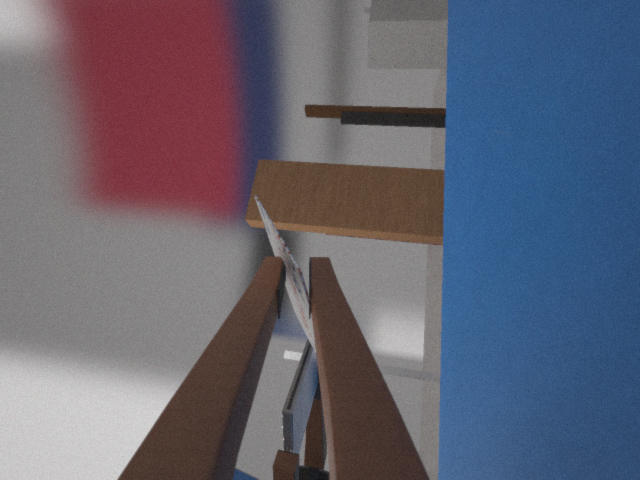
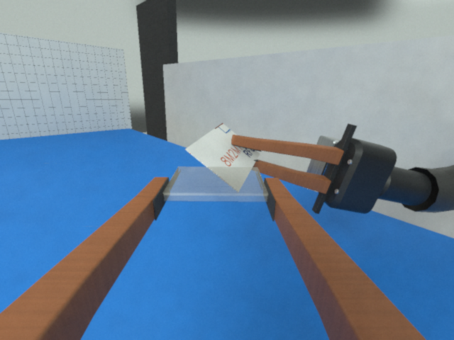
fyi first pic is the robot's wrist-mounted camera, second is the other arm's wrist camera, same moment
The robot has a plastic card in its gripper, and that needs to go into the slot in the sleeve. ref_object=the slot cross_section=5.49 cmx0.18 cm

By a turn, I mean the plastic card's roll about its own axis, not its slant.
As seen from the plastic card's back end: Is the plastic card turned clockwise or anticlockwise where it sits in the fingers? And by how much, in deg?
Anticlockwise, 24°
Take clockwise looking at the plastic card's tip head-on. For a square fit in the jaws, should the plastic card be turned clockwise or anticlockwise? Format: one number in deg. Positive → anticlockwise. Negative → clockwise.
24
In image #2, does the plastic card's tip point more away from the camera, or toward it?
Toward
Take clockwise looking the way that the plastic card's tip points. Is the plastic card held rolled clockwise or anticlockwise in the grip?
Anticlockwise
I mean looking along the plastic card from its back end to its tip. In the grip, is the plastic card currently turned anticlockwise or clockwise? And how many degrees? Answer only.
Anticlockwise, 24°
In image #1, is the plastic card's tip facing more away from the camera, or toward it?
Away
